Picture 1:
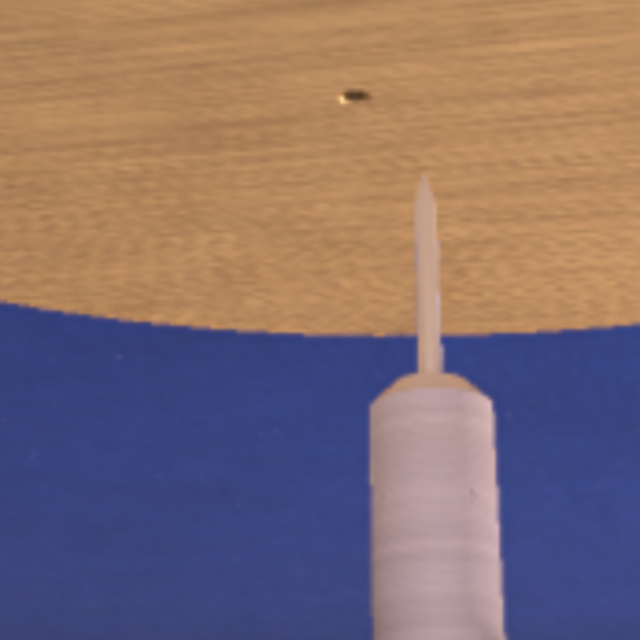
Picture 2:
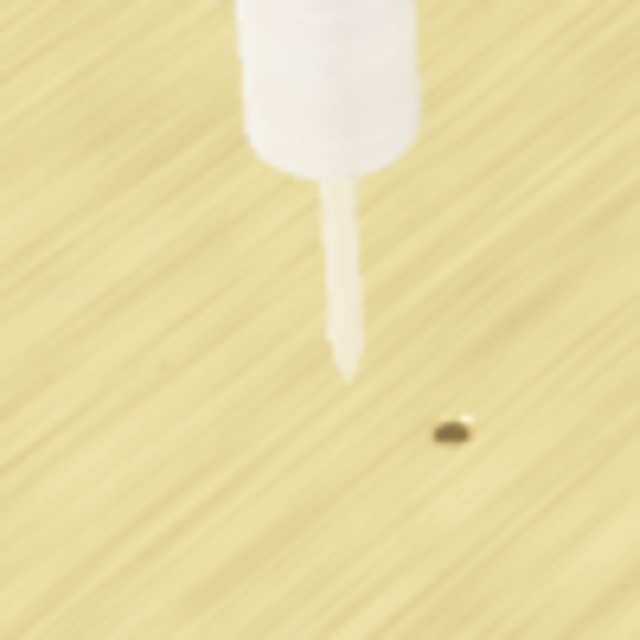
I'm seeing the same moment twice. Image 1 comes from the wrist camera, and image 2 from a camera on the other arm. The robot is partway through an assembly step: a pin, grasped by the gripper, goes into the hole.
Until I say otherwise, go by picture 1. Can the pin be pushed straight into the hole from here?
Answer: No. Tilt the pin's rear end 6.6° away from the camera, pivoting on its tip. Shift the pin 6 mm left and 2 mm towards the camera. Then slide it straight in.
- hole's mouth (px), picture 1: [355, 97]
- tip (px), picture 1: [423, 175]
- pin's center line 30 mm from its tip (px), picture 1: [434, 516]
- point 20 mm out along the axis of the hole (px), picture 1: [355, 320]
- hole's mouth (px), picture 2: [453, 430]
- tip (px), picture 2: [350, 379]
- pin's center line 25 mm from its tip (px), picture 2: [330, 70]
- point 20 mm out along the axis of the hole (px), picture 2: [421, 173]
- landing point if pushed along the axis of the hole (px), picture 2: [361, 463]
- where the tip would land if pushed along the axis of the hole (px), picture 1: [422, 104]

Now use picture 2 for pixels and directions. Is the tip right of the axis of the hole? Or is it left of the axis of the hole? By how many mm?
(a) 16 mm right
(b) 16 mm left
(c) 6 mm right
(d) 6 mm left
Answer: d

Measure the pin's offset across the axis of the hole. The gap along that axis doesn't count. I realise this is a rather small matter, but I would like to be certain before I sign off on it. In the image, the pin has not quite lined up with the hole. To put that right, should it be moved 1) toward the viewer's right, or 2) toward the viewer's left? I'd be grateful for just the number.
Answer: 1

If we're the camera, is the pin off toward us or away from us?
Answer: toward us

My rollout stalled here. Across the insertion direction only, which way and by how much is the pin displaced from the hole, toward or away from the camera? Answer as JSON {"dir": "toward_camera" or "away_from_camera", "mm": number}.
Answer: {"dir": "toward_camera", "mm": 2}
